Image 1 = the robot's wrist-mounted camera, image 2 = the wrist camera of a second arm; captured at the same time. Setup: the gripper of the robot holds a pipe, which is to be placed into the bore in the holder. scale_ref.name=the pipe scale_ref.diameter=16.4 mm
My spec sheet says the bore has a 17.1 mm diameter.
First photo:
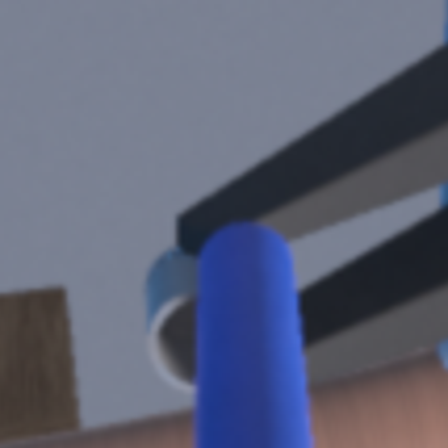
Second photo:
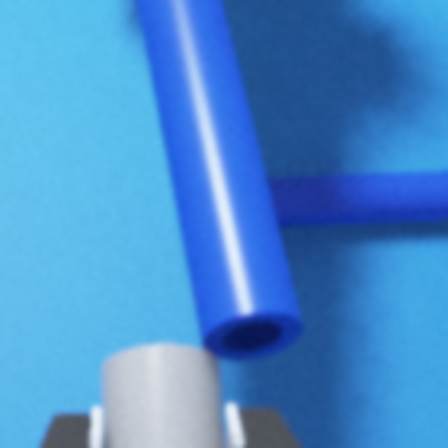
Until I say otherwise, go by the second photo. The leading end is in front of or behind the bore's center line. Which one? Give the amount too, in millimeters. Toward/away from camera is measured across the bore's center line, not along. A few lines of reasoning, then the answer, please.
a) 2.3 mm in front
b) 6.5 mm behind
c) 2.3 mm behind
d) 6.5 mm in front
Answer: The second photo: leading end at x=252, y=337, bore at x=160, y=368
The first photo: leading end at x=245, y=265, bore at x=204, y=342
Let g be the gap along the axis, d the offset away from the second photo's camera, and s the offset to the right in the second photo
s ≈ 15.3 mm
In the second photo it looks 4.4 mm out along the axis: 0.92 g - 0.38 d + 0.02 s = 4.4
In the first photo it looks 9.4 mm across the axis (right is positive): -0.98 d + 0.2 s = 9.4
Solving: g = 1.8 mm, d = -6.5 mm
=> d
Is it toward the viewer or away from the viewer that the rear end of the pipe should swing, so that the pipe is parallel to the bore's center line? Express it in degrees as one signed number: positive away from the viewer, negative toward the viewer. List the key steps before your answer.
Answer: Leading end at x=252, y=337
50 mm back along its center line: x=200, y=100
If it were straight, that would be at x=229, y=85
The difference has a component of 10.8 px away from the viewer
At about 3.22 px/mm, that's 10.8 / 3.22 = 3.4 mm
Its rear end leans asin(3.4 / 50) = 4° that way, so its leading end points toward the viewer
=> -4
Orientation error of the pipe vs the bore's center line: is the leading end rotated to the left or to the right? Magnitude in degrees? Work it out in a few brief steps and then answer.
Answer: Leading end at x=252, y=337
50 mm back along its center line: x=200, y=100
If it were straight, that would be at x=229, y=85
The difference has a component of 30.3 px to the left
At about 5.48 px/mm, that's 30.3 / 5.48 = 5.5 mm
Its rear end leans asin(5.5 / 50) = 6° that way, so its leading end points to the right
=> right, 6 degrees
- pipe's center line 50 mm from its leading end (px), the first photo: x=251, y=414
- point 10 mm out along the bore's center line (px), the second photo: x=158, y=314
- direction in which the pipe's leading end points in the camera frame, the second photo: [0.12, 0.84, -0.54]
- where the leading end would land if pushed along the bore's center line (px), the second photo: x=253, y=347
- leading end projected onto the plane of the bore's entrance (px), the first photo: x=244, y=262
